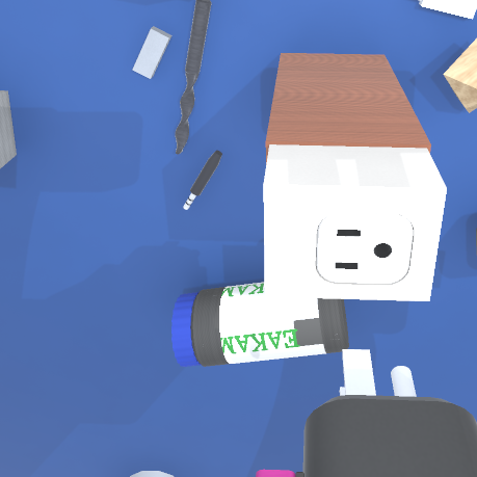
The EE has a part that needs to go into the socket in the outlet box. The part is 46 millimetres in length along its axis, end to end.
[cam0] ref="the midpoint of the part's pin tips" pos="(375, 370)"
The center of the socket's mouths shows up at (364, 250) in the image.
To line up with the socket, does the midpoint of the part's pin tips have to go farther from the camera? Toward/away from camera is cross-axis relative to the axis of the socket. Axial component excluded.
no

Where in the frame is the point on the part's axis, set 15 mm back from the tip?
(385, 434)

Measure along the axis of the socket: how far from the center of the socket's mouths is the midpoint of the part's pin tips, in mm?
40.9 mm

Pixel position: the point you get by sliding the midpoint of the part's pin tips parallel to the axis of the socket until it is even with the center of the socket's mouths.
(358, 255)

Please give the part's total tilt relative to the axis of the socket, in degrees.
1
